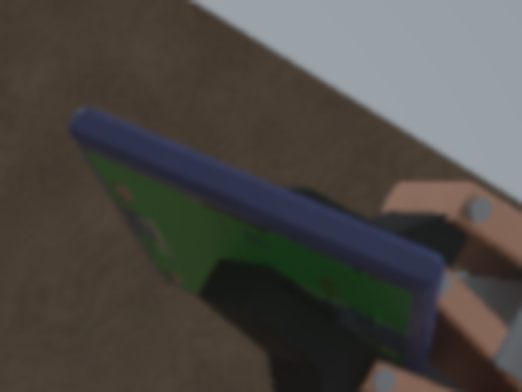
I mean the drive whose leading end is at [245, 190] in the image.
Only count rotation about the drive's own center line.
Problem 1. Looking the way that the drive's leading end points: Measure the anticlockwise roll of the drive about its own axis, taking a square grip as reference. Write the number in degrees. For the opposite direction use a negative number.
-2
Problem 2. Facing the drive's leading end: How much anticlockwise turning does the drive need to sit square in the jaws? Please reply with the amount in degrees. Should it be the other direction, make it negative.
-2
